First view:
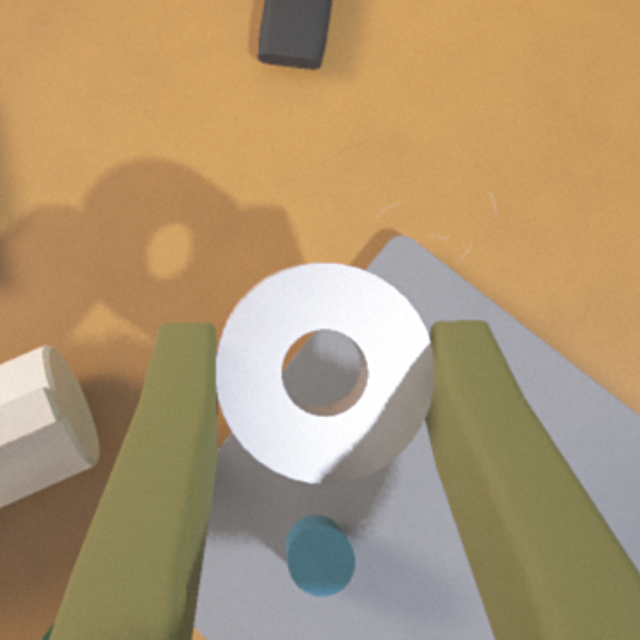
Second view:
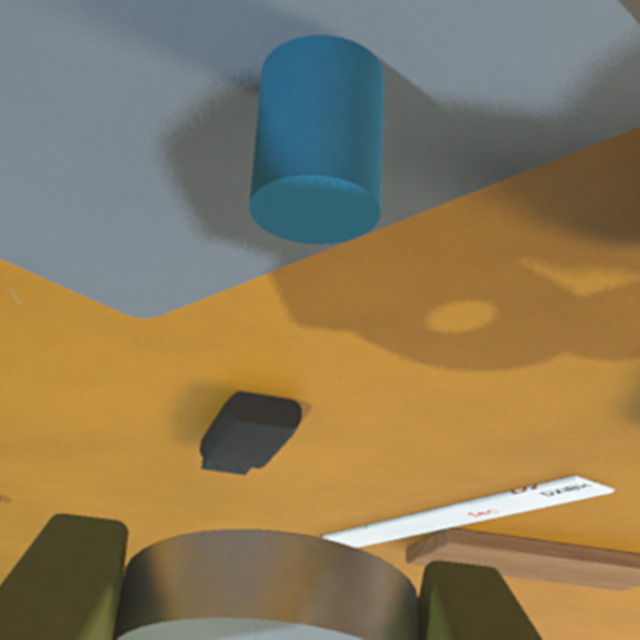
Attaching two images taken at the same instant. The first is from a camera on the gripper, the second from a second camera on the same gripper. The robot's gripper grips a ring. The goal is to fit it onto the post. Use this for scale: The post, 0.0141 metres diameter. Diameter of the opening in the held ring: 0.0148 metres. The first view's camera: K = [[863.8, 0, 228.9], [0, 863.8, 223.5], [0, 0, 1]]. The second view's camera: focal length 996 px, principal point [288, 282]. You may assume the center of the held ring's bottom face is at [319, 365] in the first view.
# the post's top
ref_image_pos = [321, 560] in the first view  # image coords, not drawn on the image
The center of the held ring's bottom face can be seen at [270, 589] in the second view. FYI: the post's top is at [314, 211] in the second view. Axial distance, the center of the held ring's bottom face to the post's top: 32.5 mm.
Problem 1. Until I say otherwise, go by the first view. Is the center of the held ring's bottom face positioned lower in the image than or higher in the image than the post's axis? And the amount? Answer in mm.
Higher, 38.4 mm
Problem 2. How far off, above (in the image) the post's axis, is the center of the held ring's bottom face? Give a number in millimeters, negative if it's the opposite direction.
+38.4
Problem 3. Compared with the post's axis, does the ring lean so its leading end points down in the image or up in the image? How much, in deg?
Up, 10 degrees
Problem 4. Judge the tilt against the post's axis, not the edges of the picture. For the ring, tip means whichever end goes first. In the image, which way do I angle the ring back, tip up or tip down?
Tip down
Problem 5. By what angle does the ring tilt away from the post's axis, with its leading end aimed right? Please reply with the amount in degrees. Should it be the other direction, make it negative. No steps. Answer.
-2
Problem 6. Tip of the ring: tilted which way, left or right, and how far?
2° to the left
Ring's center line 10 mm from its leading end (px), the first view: [324, 372]
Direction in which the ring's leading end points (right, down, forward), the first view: [0.01, 0.03, 1.00]
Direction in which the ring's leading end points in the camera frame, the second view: [0.08, -0.79, 0.61]
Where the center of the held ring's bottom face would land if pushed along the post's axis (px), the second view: [286, 352]
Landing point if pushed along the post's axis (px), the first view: [311, 373]
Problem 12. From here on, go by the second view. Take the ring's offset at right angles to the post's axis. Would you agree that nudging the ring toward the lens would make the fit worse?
No
